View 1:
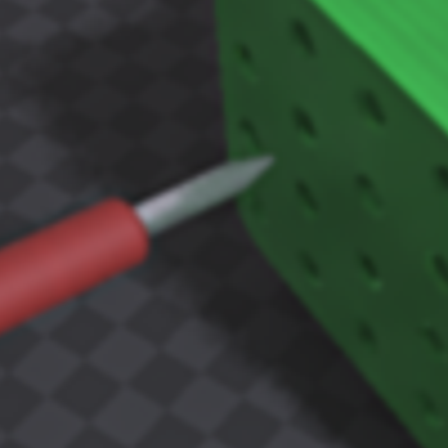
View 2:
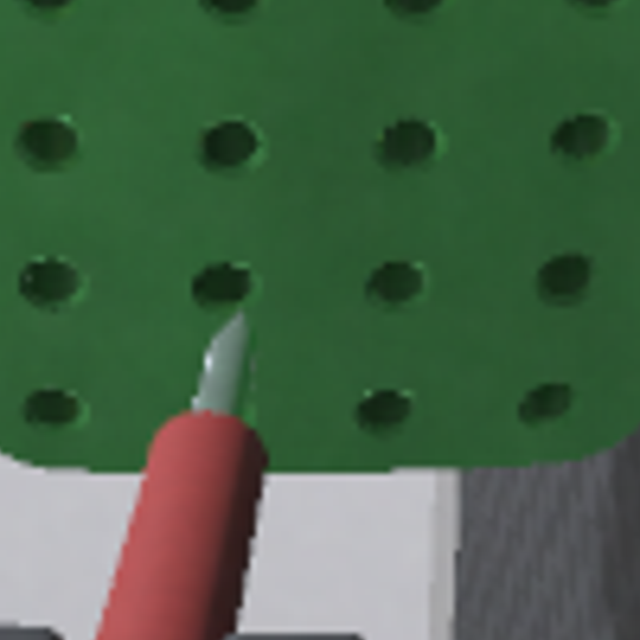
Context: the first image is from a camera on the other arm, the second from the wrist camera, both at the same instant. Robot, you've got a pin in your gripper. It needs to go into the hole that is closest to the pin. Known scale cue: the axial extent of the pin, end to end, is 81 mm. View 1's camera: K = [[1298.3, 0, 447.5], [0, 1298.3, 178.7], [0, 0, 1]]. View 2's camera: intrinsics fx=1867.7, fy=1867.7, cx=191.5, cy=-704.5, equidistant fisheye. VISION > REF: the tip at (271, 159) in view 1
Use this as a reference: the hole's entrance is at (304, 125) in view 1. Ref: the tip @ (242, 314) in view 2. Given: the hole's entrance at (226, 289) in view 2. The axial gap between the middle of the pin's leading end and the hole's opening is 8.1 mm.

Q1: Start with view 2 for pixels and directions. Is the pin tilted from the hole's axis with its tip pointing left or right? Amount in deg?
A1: right, 7 degrees
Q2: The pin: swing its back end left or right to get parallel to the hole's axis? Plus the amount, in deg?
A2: right, 7 degrees
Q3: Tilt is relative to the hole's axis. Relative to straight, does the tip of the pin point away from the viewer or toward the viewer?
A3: away
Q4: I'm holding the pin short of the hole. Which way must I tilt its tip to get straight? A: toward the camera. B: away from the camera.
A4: A
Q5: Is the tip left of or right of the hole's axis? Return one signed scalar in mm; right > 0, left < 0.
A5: 2
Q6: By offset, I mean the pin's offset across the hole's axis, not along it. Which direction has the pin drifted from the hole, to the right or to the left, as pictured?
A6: It has drifted to the right.
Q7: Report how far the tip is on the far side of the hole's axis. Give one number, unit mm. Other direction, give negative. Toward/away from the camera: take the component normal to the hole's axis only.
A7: -2
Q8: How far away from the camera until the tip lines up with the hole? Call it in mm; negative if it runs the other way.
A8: 2
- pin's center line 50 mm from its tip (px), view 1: (8, 287)
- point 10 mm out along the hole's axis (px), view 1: (254, 148)
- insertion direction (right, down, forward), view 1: [0.80, -0.41, 0.44]
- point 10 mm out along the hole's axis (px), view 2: (228, 340)
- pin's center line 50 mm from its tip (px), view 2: (180, 578)
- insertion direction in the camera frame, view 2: [0.00, -0.10, 1.00]
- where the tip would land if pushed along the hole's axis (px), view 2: (240, 272)
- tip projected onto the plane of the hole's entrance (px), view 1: (311, 140)
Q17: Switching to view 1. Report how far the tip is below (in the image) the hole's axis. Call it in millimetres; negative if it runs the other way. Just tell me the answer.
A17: 3
